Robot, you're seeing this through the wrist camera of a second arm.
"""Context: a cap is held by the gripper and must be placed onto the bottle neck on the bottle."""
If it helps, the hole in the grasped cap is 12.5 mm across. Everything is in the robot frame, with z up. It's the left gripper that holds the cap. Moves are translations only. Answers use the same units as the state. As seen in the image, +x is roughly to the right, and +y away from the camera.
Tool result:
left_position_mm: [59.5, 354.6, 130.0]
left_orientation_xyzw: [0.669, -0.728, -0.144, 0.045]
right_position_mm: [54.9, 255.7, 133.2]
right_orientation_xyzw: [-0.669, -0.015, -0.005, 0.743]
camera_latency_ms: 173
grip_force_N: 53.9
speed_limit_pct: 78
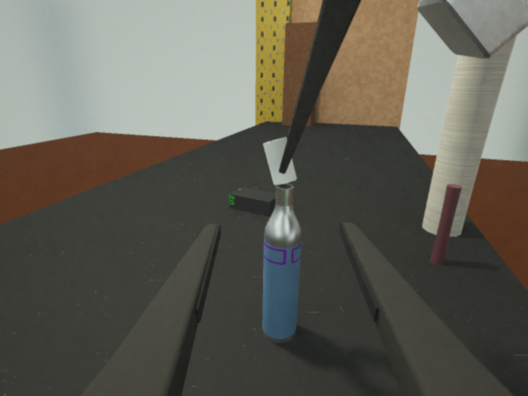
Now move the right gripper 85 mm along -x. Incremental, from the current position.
[-85.0, 0.0, 0.0]
